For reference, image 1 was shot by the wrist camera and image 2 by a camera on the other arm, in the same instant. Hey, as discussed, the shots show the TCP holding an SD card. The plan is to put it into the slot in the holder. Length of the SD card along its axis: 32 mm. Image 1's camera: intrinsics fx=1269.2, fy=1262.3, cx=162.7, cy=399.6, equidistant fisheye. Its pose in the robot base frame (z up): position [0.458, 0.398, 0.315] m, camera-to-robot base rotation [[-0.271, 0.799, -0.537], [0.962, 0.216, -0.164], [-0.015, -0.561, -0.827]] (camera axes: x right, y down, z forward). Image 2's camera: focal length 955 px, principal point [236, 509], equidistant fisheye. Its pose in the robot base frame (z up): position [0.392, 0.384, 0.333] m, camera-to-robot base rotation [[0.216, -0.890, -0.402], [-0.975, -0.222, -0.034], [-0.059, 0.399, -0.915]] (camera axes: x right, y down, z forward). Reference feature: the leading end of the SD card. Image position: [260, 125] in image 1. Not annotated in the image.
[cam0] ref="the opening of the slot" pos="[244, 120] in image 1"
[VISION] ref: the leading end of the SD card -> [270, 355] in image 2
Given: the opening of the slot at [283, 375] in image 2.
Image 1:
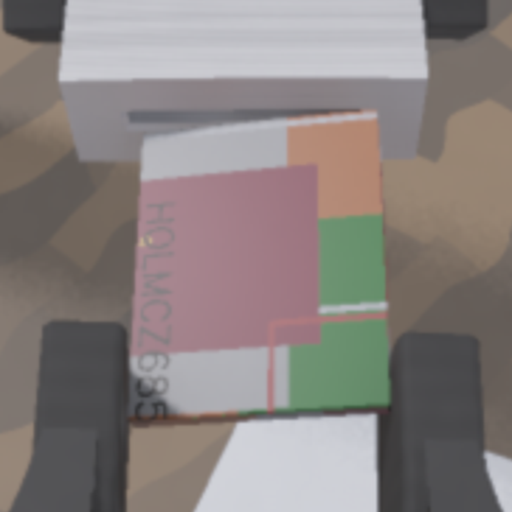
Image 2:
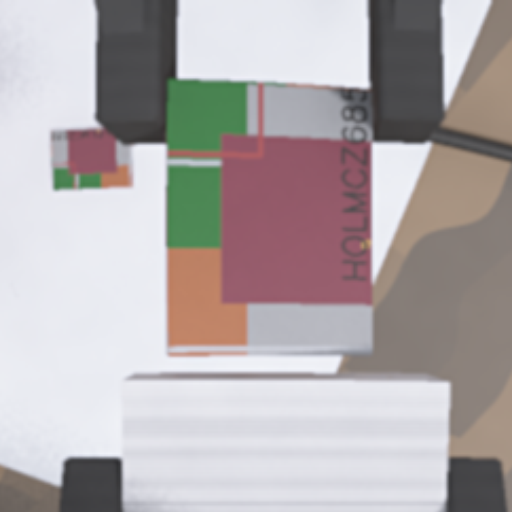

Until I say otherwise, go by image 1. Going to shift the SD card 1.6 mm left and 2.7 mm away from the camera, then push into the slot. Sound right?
No. Turn the SD card 10° clockwise, as seen from its rear end. Then make that move, and push it straight in.

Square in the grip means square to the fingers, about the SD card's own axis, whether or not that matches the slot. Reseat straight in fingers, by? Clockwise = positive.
+14°

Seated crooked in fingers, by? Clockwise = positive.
-14°
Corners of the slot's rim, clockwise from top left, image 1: [127, 114], [362, 113], [361, 127], [129, 128]
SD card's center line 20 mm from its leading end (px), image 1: [259, 299]
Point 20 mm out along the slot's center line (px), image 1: [242, 288]
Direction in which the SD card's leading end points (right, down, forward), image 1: [0.04, -0.92, 0.38]
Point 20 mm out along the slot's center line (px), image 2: [283, 207]
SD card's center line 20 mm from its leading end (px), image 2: [270, 183]
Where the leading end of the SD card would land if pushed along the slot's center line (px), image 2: [270, 377]
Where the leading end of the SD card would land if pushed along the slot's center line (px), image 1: [260, 105]

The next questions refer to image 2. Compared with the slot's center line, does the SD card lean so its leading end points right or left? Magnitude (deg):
0°
